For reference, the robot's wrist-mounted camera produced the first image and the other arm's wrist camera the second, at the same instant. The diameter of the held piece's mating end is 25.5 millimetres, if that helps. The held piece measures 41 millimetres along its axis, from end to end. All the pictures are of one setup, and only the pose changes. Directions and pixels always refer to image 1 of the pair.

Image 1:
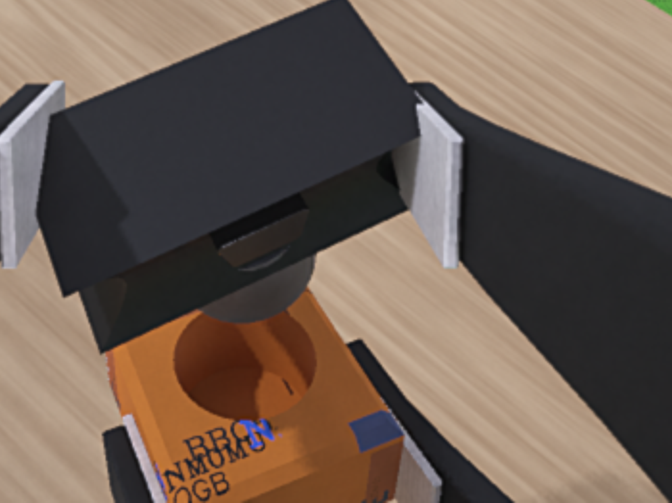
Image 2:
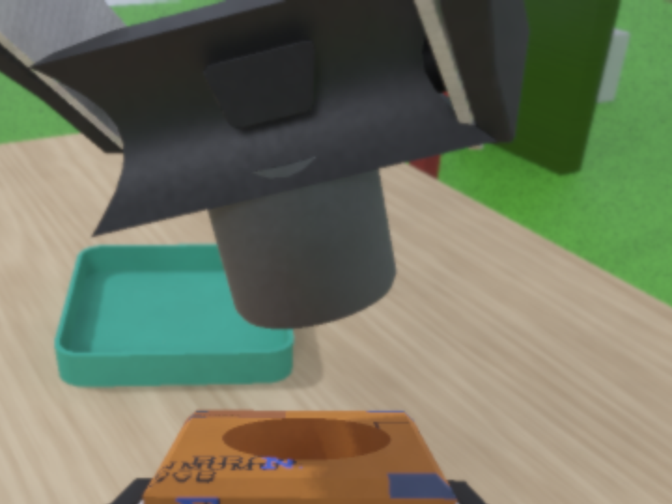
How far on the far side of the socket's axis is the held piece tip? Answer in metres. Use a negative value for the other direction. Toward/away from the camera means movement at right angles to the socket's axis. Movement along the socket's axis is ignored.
0.0042

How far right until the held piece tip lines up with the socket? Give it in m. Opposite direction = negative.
0.0004

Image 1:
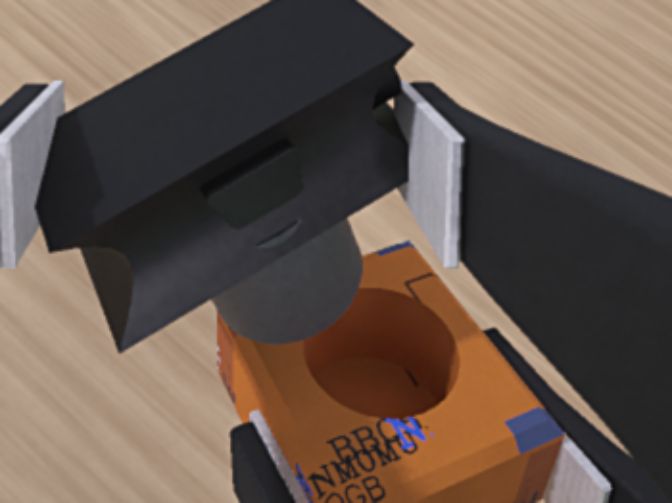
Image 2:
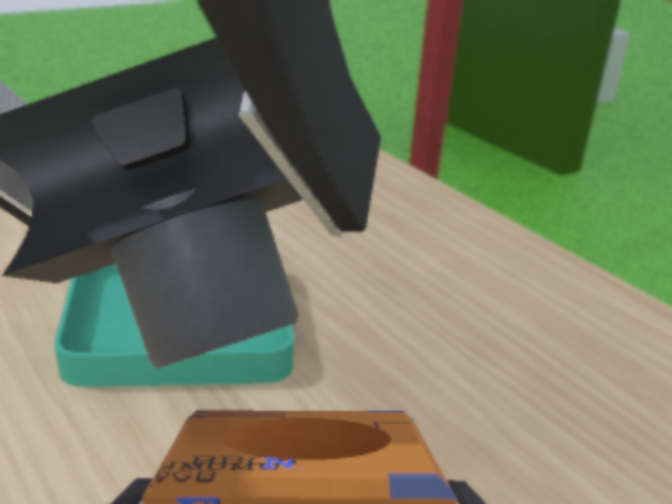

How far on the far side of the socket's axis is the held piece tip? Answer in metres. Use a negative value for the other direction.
0.0007

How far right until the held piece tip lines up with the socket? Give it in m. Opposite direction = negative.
0.0161

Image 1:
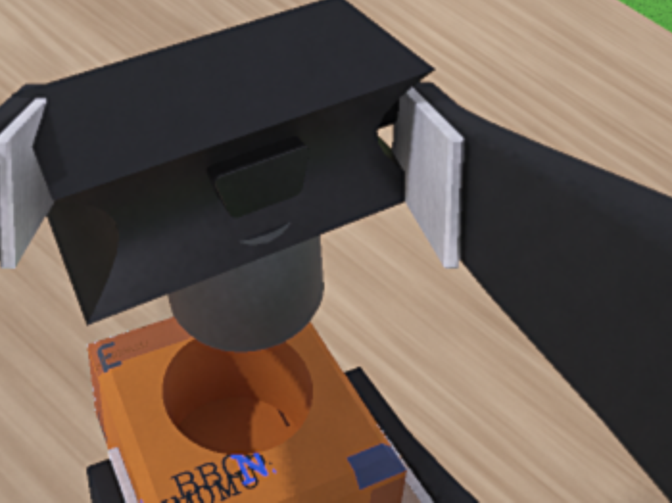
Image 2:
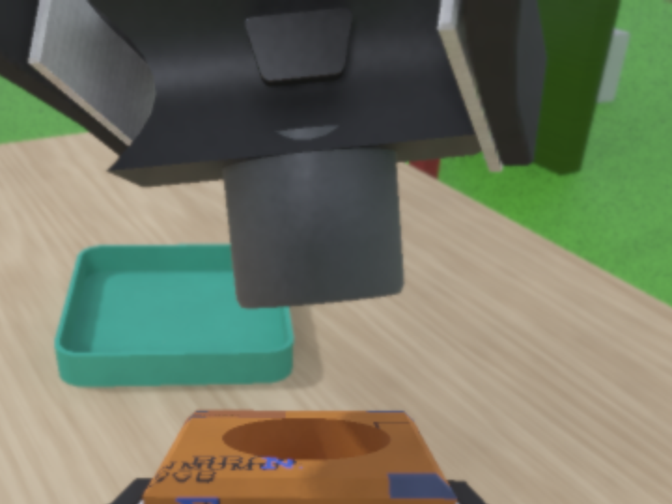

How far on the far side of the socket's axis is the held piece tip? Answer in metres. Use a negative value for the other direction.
0.0016

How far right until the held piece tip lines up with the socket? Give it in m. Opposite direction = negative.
-0.0015

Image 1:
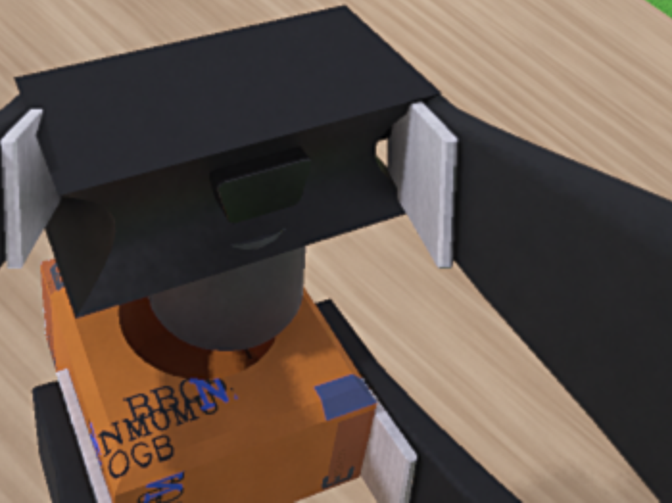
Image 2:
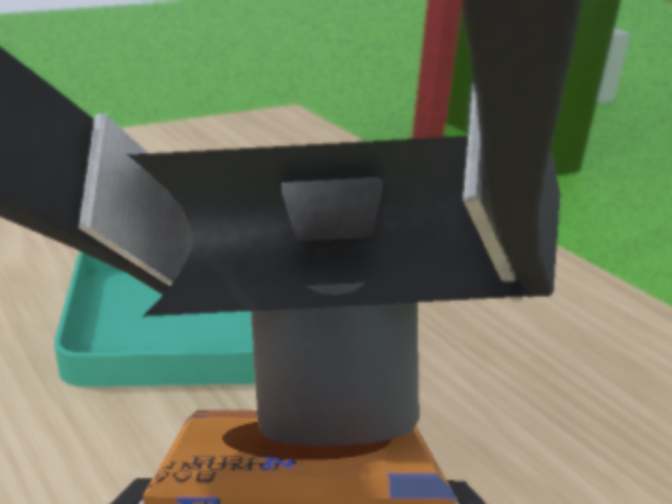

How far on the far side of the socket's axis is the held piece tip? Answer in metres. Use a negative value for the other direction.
0.0034

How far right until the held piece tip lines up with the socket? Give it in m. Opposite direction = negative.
-0.0040

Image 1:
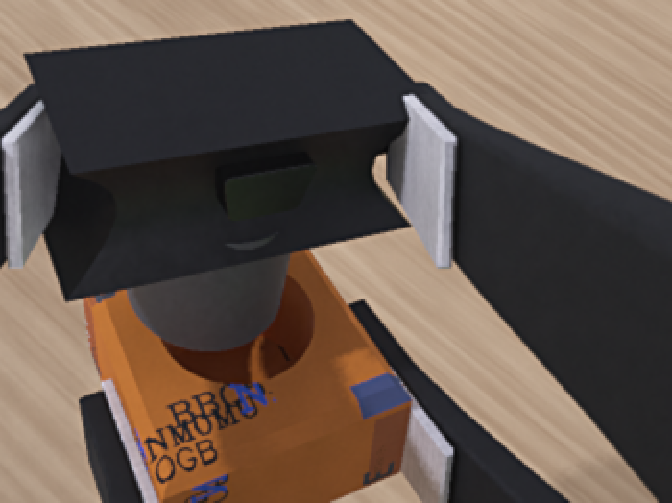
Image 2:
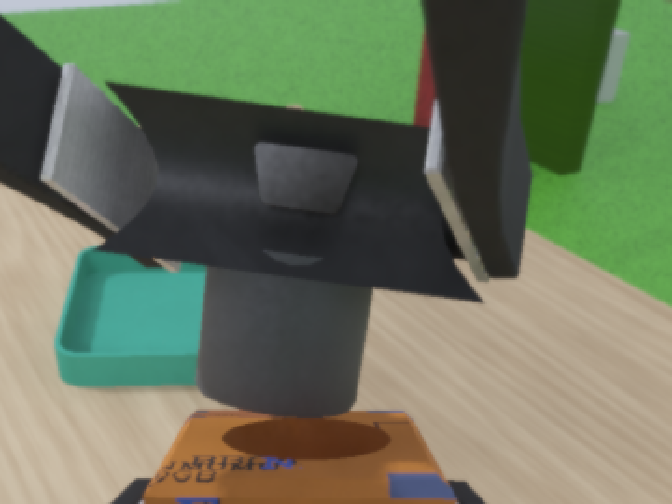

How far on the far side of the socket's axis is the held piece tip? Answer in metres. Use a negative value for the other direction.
0.0002

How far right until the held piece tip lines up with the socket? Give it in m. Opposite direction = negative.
0.0054

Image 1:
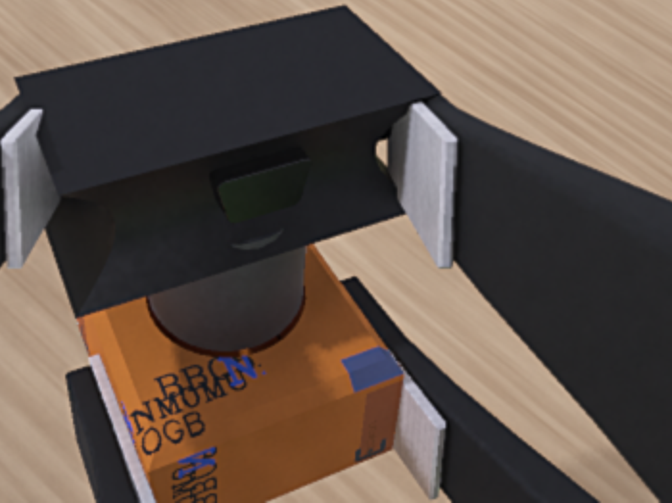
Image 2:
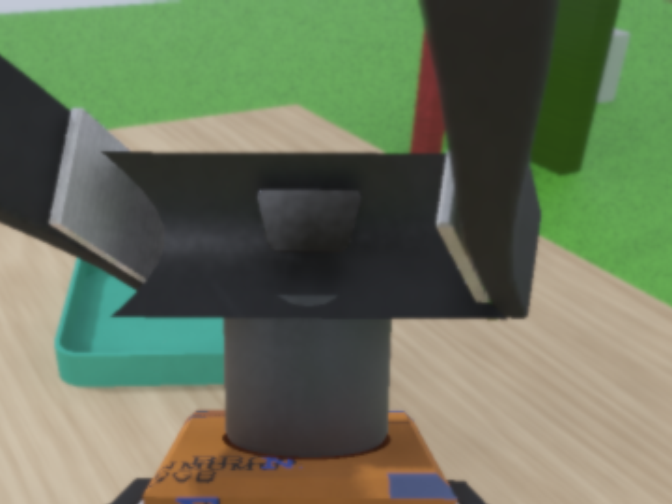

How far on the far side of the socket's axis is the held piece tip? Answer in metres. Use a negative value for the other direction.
0.0000

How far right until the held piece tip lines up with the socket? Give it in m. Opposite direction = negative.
0.0000
